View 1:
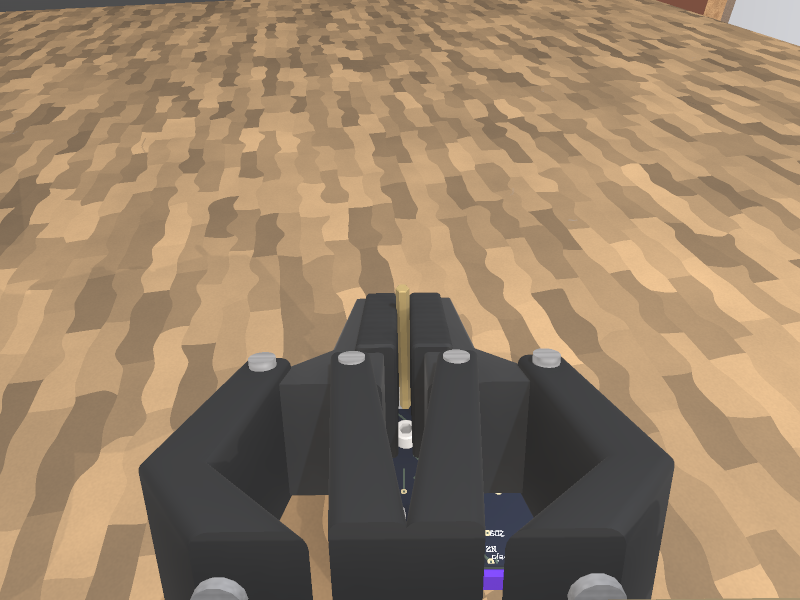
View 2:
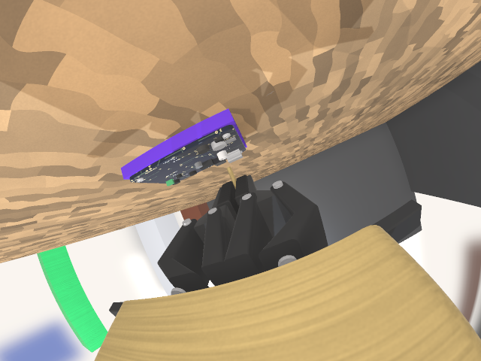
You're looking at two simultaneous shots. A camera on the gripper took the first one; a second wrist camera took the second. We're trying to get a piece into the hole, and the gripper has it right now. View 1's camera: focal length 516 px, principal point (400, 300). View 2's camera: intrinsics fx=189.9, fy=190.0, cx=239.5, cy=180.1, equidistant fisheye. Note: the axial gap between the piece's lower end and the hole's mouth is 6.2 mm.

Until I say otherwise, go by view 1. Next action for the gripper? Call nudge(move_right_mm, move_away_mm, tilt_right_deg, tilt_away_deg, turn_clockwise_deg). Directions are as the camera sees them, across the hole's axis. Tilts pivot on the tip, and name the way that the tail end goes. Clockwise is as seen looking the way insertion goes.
nudge(0.1, -3.0, 0, 1, 1)
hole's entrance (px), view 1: (405, 428)
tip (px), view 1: (405, 405)
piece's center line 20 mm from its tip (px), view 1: (404, 354)
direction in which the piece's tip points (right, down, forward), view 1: [0.02, 0.76, 0.65]
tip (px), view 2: (228, 167)
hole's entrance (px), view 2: (223, 158)
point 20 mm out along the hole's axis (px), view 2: (235, 186)
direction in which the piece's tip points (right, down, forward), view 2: [-0.39, -0.91, 0.11]
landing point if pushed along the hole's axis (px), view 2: (225, 159)
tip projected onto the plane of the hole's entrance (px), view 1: (405, 419)
